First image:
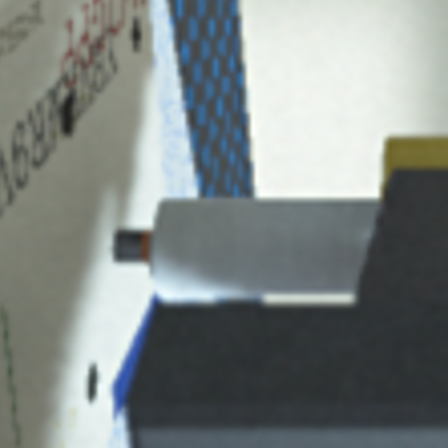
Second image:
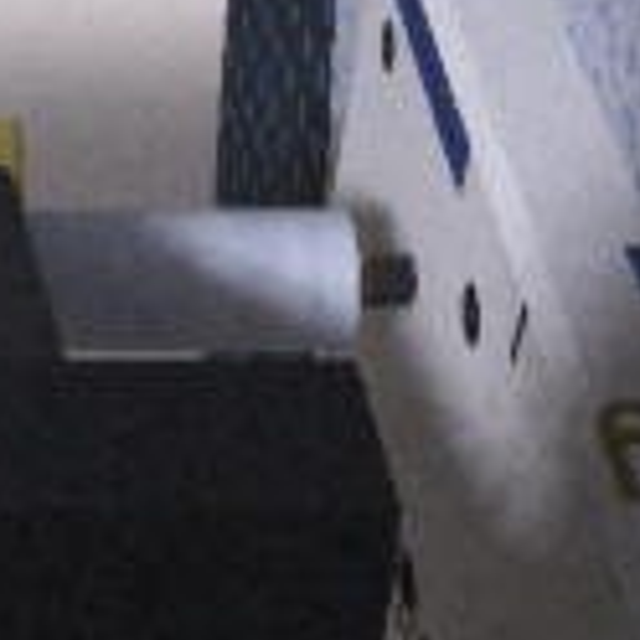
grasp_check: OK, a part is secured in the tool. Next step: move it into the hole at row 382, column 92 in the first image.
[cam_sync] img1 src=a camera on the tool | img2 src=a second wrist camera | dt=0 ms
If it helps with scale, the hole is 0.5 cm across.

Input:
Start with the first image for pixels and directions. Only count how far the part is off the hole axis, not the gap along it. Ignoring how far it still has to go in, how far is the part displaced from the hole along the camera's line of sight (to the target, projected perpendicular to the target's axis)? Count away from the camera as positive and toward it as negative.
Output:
+8 mm

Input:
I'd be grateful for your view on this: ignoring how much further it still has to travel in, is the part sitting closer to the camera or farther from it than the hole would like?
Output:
farther

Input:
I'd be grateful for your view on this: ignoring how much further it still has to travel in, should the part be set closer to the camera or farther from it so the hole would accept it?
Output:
closer

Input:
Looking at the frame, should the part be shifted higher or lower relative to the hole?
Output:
Lower

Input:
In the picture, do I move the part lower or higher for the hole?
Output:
Move it lower in the picture.
